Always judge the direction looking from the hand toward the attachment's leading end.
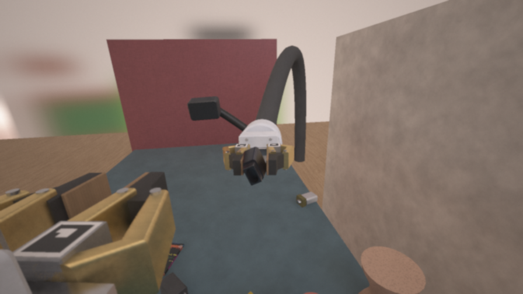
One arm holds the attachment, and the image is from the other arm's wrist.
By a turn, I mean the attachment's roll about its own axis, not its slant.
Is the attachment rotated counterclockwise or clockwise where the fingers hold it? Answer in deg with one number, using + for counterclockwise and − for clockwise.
-23
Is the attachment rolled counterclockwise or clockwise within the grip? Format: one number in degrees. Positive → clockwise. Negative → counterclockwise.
23
